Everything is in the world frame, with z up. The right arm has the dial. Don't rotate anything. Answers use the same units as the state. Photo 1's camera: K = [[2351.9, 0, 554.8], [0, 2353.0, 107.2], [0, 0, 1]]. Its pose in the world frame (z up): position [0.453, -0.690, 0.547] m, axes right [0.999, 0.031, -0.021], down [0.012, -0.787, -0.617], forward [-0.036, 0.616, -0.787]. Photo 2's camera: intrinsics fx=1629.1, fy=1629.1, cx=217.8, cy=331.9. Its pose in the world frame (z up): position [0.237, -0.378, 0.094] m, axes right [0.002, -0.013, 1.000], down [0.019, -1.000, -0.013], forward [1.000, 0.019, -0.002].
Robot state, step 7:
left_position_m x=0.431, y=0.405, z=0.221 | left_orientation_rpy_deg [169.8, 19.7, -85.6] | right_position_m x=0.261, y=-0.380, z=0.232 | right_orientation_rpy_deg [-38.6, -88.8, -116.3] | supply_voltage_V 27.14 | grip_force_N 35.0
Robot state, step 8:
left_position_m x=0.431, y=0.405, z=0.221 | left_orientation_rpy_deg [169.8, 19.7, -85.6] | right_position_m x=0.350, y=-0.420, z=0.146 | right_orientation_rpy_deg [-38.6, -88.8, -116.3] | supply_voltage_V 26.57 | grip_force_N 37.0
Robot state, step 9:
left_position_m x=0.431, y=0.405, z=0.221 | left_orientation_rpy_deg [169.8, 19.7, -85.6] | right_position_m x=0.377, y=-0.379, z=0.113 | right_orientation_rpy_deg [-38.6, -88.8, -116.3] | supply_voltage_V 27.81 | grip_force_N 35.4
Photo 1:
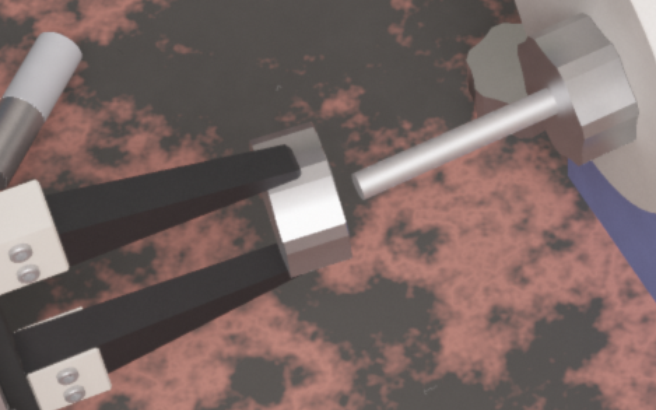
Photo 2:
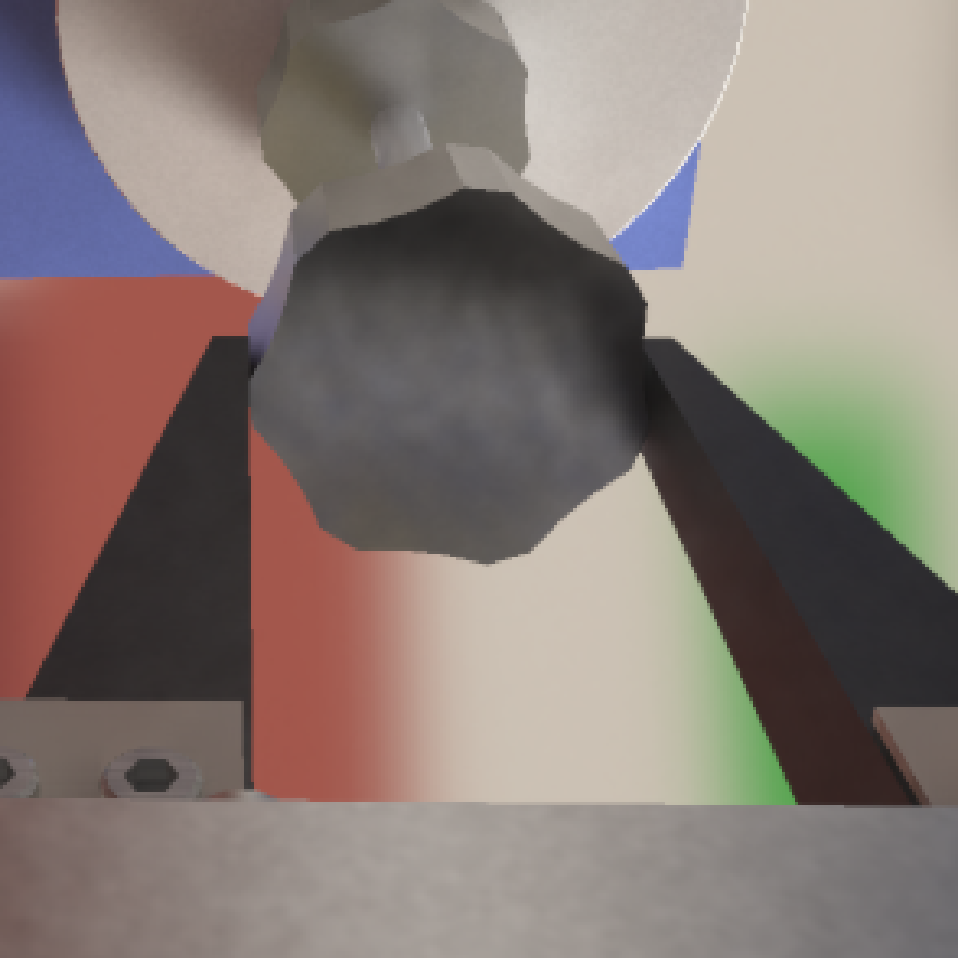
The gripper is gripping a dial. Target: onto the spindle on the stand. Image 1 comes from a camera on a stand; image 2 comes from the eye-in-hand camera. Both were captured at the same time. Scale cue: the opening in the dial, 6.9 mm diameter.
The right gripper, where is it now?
x=0.377, y=-0.379, z=0.113
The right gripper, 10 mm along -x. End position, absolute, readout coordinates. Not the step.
x=0.367, y=-0.379, z=0.113
